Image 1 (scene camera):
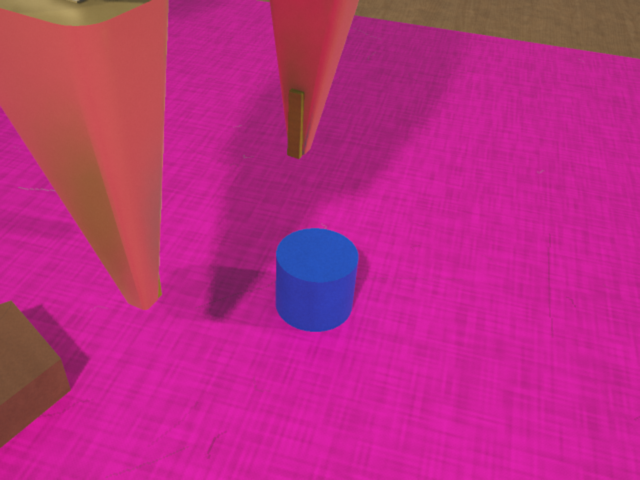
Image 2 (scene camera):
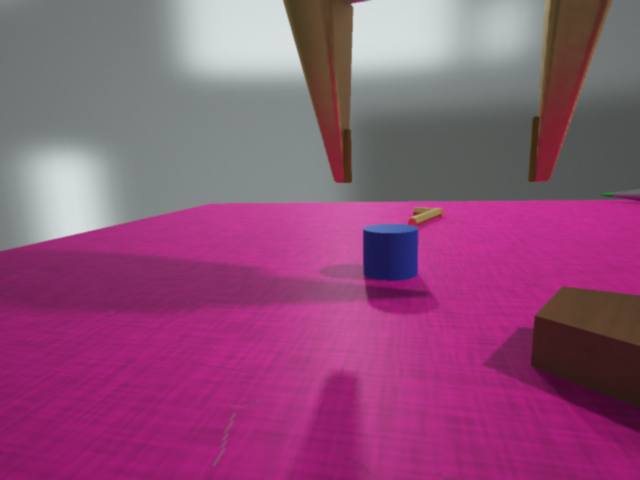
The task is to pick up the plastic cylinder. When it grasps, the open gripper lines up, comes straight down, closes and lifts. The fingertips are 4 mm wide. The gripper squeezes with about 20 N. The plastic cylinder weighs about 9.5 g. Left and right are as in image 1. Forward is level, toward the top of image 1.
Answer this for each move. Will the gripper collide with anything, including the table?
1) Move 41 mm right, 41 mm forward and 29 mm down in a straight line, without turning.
Yes
